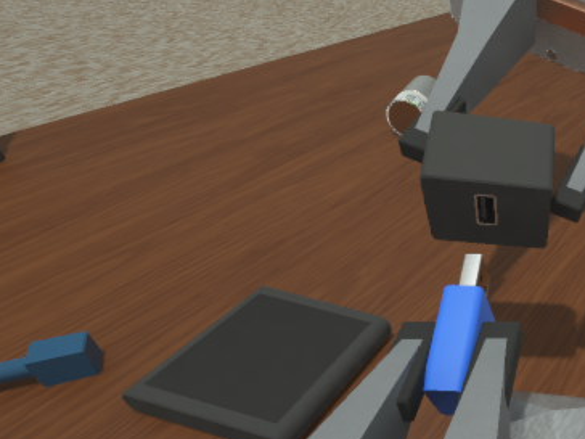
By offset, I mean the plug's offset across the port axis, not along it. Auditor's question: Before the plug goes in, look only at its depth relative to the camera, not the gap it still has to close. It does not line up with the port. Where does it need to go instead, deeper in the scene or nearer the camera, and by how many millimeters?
Deeper in the scene, 3 mm
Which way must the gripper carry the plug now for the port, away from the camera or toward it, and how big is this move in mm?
Away from the camera, 3 mm.
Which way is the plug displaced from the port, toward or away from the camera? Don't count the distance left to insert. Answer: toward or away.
toward
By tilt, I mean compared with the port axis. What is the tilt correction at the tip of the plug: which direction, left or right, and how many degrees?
Left, 3°
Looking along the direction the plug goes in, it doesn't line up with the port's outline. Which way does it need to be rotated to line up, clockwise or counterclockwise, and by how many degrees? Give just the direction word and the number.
clockwise 9
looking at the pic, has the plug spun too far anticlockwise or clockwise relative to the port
anticlockwise
